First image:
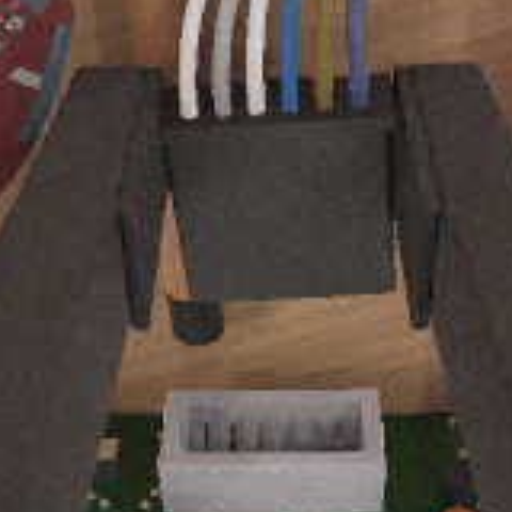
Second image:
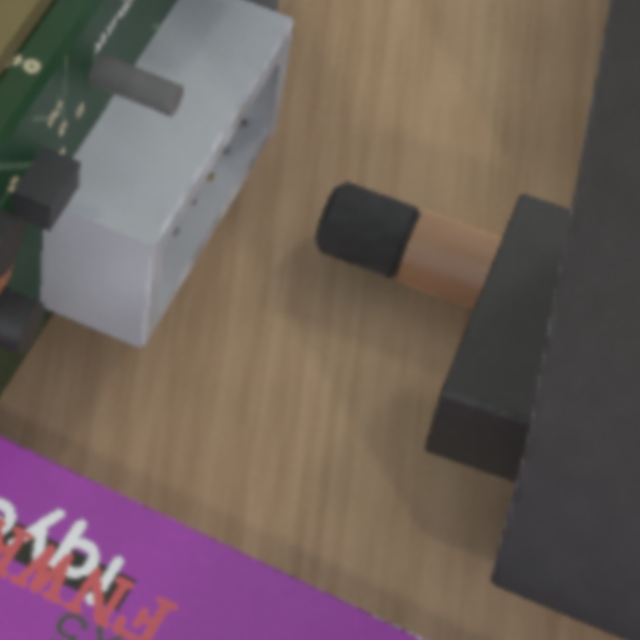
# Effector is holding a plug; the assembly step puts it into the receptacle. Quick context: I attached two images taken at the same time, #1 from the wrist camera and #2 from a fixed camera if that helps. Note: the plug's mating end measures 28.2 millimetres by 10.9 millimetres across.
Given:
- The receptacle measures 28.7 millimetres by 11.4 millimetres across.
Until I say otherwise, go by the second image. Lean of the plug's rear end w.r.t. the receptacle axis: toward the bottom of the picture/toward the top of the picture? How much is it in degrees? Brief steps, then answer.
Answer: Leading end at (471, 319)
10 mm back along its center line: (566, 352)
If it were straight, that would be at (564, 357)
The difference has a component of 6.3 px toward the top of the picture
At about 10.07 px/mm, that's 6.3 / 10.07 = 0.6 mm
Its rear end leans asin(0.6 / 10) = 3° that way, so its leading end points toward the bottom of the picture
Final answer: 3° up

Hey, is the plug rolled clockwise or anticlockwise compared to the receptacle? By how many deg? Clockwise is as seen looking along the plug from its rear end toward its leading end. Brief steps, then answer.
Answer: Across its leading end, its midline runs from (430, 423) to (510, 222)
Matched to the receptacle, that would run from (429, 425) to (511, 220)
So it's rolled about 2° clockwise
Final answer: 2° clockwise

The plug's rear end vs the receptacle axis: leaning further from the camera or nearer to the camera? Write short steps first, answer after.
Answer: If it were straight, the plug would be seen about 85° from end-on
It's seen about 88° from end-on
Its rear end leans 88 - 85 = 3° further from the camera, so its leading end points nearer to the camera
Final answer: Further

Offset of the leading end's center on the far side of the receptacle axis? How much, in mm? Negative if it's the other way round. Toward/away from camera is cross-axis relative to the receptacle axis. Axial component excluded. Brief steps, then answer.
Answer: The second image: leading end at (471, 319), receptacle at (219, 184)
The first image: leading end at (293, 275), receptacle at (272, 426)
Let g be the gap along the axis, d the offset away from the second image's camera, and s the offset downward in the second image
s ≈ 3.1 mm
In the second image it looks 28.9 mm out along the axis: 0.98 g + 0.21 d = 28.9
In the first image it looks 3.6 mm across the axis (right is positive): -0.6 d + 0.8 s = 3.6
Solving: g = 29.9 mm, d = -1.9 mm
Final answer: -1.9

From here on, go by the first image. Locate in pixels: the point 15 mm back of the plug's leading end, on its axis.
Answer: (283, 185)

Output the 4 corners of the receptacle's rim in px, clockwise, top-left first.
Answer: (183, 400), (362, 399), (366, 451), (177, 452)

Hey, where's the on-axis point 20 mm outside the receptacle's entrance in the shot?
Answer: (269, 331)

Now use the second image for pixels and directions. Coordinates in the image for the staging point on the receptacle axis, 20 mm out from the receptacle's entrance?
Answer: (395, 255)

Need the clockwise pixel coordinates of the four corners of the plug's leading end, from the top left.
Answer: (521, 187), (500, 256), (421, 455), (440, 390)

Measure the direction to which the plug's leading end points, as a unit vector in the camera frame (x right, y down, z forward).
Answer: [-0.92, -0.34, 0.17]

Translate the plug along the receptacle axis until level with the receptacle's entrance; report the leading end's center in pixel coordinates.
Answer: (204, 210)

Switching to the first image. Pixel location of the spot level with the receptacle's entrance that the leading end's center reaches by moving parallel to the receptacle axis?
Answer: (294, 423)

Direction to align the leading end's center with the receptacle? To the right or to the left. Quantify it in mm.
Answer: 3.6 mm left

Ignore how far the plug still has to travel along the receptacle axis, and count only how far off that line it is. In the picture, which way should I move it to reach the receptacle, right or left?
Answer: left

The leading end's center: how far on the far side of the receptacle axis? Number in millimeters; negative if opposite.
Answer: 0.4
